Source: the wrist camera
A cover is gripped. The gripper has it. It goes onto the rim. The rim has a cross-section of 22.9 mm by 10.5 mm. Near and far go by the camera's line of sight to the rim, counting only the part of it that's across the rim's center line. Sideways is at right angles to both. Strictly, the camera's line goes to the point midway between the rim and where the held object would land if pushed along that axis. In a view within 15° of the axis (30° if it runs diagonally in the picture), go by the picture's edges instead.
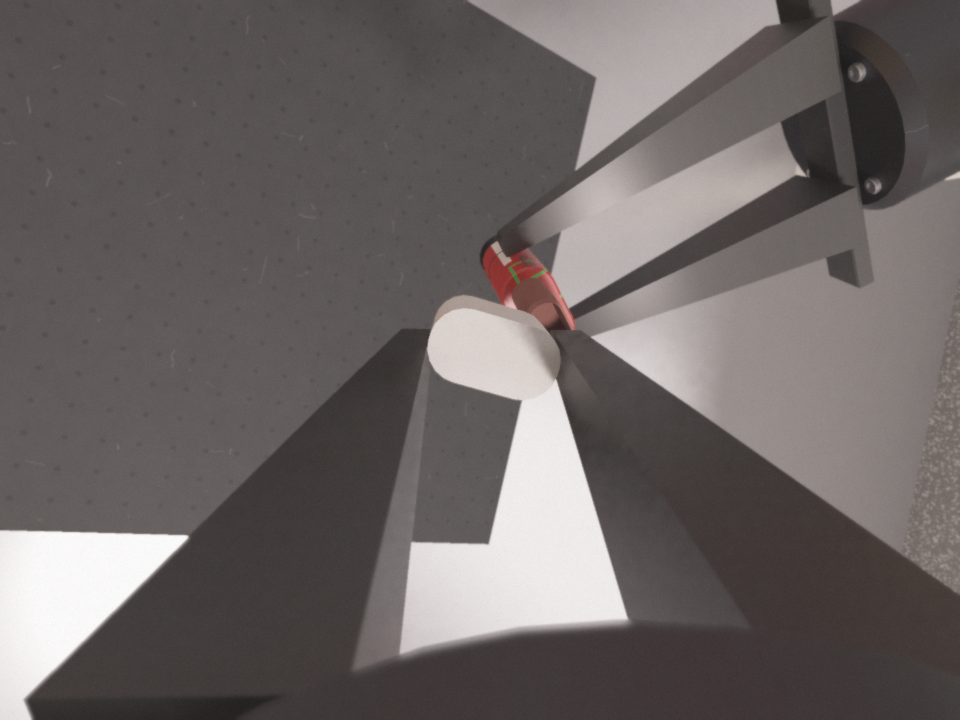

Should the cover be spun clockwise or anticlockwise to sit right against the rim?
clockwise
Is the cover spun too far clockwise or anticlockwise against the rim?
anticlockwise
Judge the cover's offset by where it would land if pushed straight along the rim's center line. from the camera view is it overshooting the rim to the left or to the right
to the left
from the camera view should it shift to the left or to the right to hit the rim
to the right
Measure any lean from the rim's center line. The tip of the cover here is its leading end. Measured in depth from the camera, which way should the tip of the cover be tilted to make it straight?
Toward the camera
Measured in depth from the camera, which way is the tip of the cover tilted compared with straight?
Away from the camera
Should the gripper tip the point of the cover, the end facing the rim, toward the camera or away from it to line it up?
Toward the camera
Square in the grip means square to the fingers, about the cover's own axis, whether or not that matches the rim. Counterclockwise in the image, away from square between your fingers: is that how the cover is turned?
No
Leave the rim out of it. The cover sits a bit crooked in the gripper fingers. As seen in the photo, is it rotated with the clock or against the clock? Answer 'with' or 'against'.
with
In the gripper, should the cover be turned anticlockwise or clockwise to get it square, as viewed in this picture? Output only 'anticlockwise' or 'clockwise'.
anticlockwise
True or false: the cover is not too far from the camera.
True
